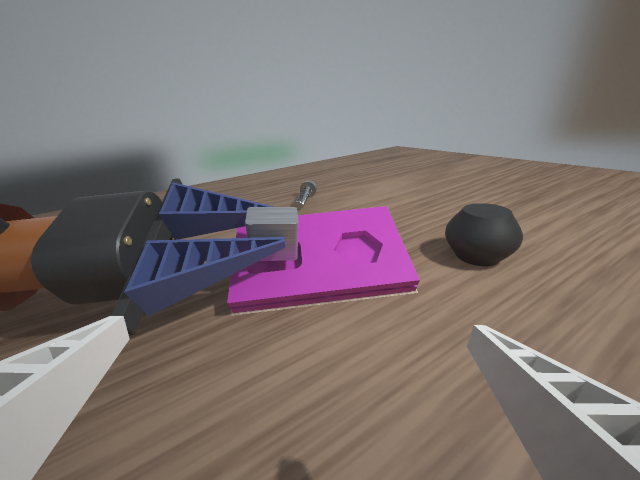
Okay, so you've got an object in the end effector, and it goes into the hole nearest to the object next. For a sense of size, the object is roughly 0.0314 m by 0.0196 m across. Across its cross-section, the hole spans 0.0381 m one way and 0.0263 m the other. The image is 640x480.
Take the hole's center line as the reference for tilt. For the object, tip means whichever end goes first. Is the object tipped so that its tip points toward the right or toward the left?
Its tip points toward the left.

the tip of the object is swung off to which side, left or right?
left

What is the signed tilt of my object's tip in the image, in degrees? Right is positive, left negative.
-9°

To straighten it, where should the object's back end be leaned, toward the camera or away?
It should be leaned toward the camera.

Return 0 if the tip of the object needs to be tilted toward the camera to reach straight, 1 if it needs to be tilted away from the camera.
1

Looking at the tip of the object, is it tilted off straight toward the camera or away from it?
Toward
